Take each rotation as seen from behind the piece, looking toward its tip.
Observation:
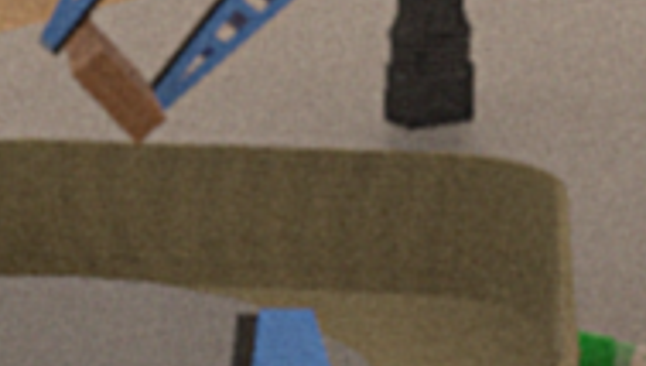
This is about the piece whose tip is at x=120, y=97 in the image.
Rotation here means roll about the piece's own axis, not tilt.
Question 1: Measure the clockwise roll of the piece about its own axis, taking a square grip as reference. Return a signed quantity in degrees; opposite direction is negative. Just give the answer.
-9
